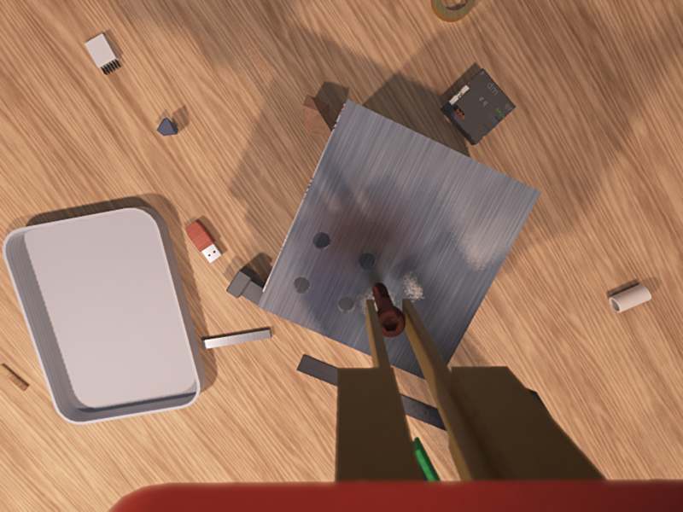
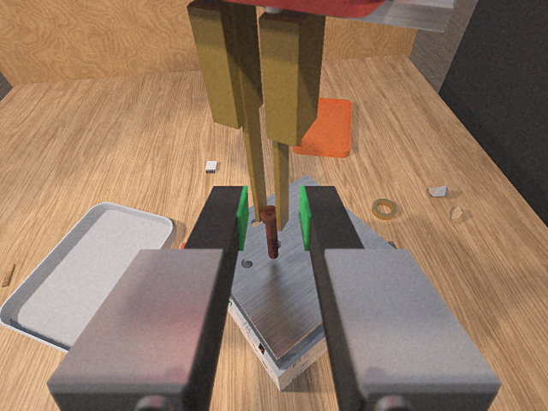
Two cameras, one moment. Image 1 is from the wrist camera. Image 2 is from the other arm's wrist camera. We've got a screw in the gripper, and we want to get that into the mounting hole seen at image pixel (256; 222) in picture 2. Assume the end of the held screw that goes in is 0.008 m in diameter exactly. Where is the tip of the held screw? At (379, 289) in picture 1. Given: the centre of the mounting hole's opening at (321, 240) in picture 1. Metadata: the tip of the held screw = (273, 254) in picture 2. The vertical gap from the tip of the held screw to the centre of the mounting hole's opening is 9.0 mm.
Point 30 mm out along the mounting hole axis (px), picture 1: (318, 250)
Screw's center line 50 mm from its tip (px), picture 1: (389, 321)
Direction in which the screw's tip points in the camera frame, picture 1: [0.01, -0.19, 0.98]
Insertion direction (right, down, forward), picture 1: [0.01, -0.19, 0.98]
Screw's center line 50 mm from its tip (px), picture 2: (270, 215)
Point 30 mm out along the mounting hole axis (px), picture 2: (253, 200)
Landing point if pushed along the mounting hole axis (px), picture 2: (273, 260)
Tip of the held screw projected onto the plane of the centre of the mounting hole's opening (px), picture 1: (377, 285)

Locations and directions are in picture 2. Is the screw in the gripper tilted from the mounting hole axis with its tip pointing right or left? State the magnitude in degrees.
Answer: 0.0°

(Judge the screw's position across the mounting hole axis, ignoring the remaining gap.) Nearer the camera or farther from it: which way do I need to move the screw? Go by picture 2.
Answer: Farther from it.

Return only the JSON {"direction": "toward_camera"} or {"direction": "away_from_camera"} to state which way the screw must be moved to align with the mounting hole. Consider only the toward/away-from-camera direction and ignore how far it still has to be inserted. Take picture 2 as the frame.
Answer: {"direction": "away_from_camera"}

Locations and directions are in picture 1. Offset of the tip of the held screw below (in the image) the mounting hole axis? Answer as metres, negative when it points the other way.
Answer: 0.0249

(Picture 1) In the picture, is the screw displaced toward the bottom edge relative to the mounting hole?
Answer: Yes
